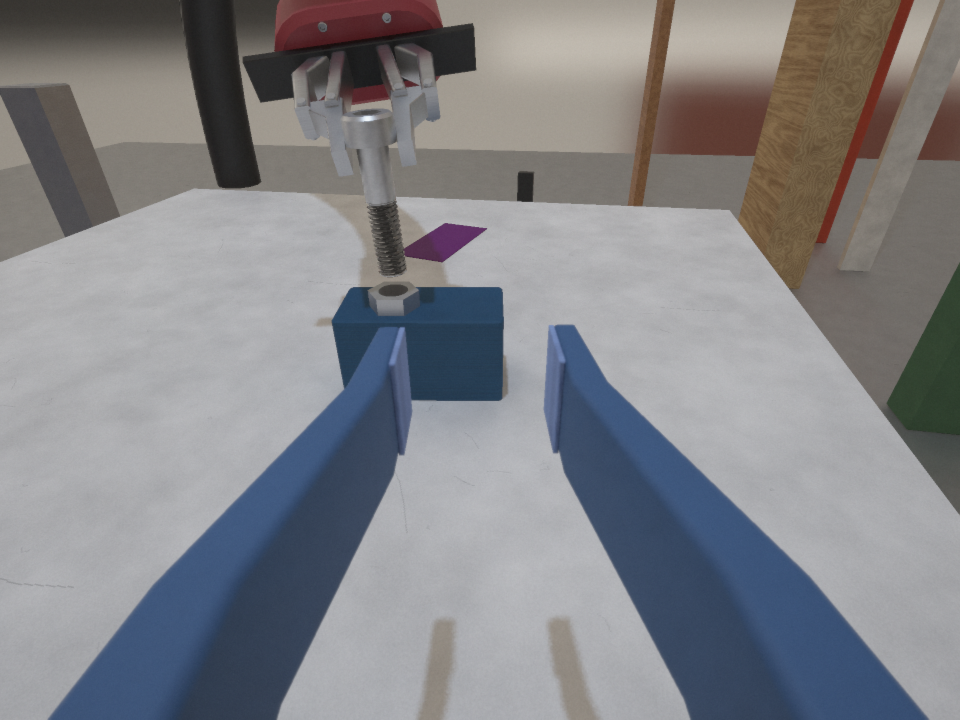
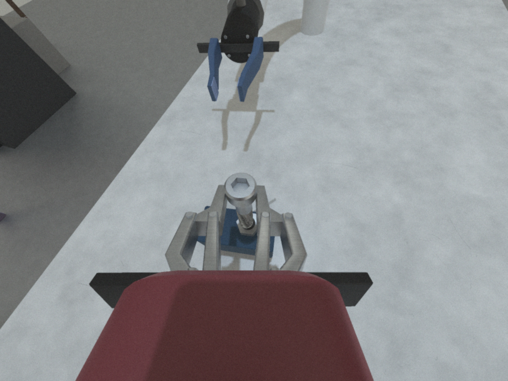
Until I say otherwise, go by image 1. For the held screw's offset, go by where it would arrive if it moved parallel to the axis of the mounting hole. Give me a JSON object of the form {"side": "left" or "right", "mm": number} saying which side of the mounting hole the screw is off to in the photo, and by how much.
{"side": "right", "mm": 1}

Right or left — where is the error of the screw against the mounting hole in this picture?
Right

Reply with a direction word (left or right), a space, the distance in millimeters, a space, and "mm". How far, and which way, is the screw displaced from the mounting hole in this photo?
right 1 mm

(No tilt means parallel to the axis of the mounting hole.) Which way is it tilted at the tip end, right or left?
right

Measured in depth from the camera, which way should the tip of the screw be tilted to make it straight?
Toward the camera

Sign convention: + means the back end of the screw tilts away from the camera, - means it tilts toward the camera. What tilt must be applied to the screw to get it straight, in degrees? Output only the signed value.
+2
